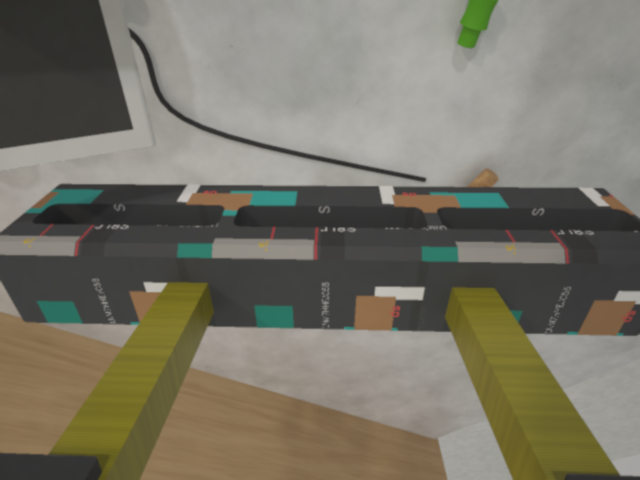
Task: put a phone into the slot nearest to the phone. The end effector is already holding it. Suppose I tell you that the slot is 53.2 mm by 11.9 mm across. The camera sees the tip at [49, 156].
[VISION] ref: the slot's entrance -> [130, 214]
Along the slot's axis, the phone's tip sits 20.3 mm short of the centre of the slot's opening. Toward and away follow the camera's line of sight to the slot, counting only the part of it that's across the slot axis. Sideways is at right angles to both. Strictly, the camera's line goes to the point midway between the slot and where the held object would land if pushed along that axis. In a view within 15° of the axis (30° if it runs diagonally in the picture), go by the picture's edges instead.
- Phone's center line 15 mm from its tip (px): [23, 93]
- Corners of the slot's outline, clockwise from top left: [27, 224], [51, 203], [226, 204], [217, 226]
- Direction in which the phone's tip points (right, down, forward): [0.01, 0.81, 0.58]
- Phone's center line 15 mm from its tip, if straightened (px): [24, 93]
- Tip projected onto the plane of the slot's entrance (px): [76, 226]
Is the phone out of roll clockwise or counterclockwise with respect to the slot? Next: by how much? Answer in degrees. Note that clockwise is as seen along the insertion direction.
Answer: 27 deg counterclockwise
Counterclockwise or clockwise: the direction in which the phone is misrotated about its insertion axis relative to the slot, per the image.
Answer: counterclockwise
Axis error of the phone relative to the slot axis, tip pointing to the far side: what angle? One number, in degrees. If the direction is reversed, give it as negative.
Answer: 1
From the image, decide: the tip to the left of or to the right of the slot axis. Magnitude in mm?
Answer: 13.9 mm left
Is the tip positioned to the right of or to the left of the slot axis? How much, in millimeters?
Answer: 13.9 mm left
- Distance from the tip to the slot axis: 13.9 mm
